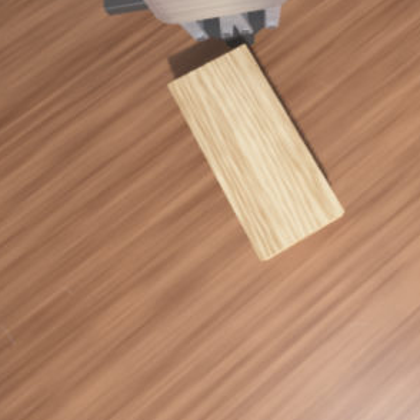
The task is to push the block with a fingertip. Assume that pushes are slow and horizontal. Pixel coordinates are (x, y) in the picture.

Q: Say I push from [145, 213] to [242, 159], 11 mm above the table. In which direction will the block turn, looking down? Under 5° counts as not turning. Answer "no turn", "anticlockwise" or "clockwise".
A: no turn

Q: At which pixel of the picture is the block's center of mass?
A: [256, 152]
